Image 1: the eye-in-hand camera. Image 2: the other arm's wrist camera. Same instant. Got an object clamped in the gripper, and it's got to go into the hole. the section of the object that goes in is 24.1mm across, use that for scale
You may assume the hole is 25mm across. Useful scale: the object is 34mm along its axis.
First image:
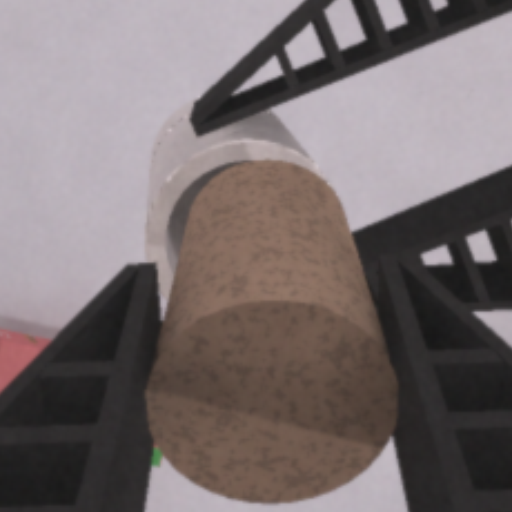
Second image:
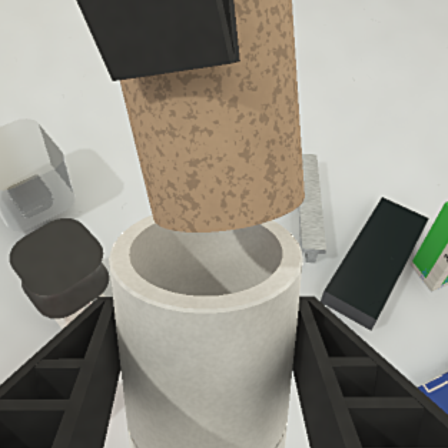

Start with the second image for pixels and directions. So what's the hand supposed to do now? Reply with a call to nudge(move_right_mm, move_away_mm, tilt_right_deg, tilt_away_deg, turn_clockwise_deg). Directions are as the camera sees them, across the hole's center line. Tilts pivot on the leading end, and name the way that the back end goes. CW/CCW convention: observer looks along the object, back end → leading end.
nudge(-3.4, 3.3, 9, -10, 0)
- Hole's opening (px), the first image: (246, 239)
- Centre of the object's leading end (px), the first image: (267, 232)
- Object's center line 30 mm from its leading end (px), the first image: (271, 379)
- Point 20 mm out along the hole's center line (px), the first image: (262, 290)
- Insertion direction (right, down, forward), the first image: [-0.13, -0.14, 0.98]
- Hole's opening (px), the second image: (205, 248)
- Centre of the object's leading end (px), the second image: (228, 204)
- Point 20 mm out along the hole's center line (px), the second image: (205, 133)
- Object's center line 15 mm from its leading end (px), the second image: (212, 104)
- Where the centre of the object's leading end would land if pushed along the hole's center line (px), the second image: (227, 259)
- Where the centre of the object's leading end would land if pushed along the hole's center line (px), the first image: (258, 211)
